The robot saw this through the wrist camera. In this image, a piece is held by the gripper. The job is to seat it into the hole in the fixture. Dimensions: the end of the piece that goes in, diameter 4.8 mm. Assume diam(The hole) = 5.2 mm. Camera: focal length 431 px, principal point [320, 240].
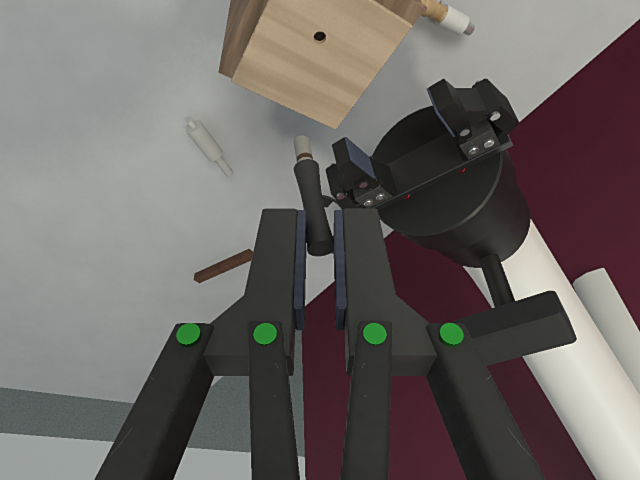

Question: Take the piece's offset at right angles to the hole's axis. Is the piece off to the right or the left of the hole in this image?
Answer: The left
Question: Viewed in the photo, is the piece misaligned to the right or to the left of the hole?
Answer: Left
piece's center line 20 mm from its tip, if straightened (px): [302, 188]
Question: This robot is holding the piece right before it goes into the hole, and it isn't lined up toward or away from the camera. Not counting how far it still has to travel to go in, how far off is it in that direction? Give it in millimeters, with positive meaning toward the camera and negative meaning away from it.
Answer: +4 mm
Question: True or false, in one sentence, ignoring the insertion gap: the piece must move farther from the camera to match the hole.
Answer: True, it must move farther from the camera.
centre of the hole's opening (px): [319, 37]
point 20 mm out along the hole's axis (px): [322, 64]
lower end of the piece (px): [301, 141]
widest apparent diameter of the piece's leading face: 16 px
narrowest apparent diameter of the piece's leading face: 12 px
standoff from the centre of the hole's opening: 6.9 cm
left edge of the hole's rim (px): [313, 38]
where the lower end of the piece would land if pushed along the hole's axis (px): [297, 28]
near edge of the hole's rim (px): [319, 31]
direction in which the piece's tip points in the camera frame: [-0.16, -0.83, 0.53]
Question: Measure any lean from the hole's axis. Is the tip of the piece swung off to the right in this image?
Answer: No.
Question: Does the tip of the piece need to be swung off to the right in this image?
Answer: Yes.
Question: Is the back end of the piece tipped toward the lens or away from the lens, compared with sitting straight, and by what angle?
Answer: Away from the lens, 5°
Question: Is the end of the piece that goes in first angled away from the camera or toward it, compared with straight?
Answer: toward
